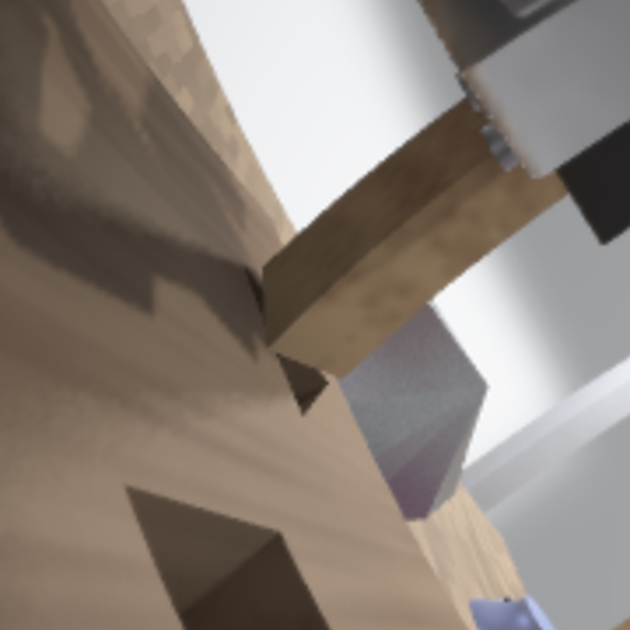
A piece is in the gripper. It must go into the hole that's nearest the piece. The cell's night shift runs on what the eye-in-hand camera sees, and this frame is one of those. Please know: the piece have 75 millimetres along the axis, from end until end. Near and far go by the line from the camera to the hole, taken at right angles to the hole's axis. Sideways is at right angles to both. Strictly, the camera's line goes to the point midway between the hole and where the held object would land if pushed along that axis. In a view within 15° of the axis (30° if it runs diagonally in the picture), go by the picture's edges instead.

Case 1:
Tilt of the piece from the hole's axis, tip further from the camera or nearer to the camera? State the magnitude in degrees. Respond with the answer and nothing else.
Further, 6 degrees
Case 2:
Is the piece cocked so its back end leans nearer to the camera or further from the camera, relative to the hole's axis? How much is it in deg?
Nearer, 6 degrees
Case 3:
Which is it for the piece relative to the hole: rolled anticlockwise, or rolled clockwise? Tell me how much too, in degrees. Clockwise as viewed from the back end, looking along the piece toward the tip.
Clockwise, 30 degrees
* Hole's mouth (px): (291, 353)
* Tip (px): (291, 331)
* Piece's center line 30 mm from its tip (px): (476, 172)
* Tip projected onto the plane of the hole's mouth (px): (282, 337)
